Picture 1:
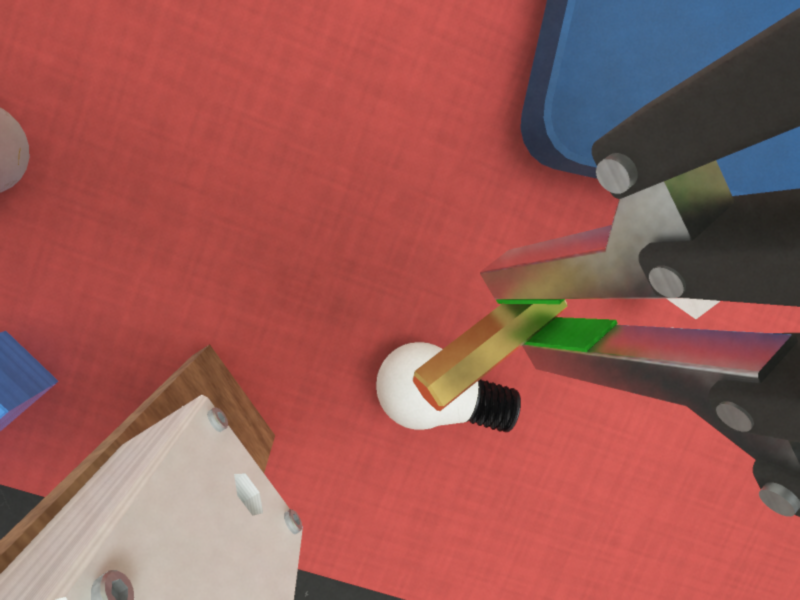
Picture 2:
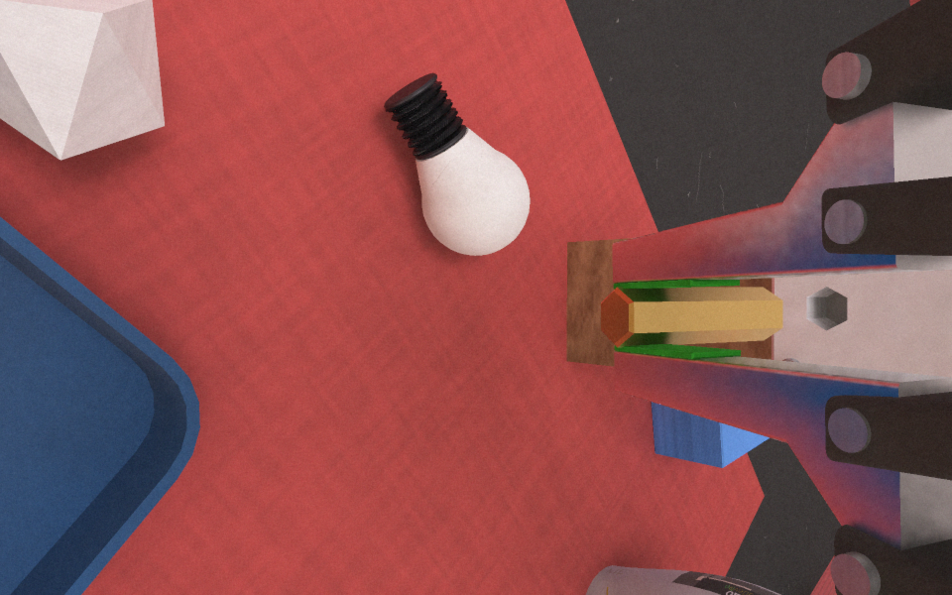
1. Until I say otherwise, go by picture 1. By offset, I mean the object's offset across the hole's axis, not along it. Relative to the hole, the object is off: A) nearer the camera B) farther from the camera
A

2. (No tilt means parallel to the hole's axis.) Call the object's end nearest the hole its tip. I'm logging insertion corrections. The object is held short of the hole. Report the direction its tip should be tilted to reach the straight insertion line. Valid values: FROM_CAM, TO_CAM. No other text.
FROM_CAM

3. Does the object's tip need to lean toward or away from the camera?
It needs to lean away from the camera.

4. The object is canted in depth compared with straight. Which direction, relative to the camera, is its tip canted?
Toward the camera

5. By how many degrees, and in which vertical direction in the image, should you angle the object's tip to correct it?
6° up

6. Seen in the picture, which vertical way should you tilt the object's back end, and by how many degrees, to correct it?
Down, 6°

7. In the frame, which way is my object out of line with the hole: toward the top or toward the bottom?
bottom

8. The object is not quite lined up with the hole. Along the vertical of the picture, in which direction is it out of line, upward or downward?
Downward

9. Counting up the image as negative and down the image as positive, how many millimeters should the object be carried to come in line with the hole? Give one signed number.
-2 mm
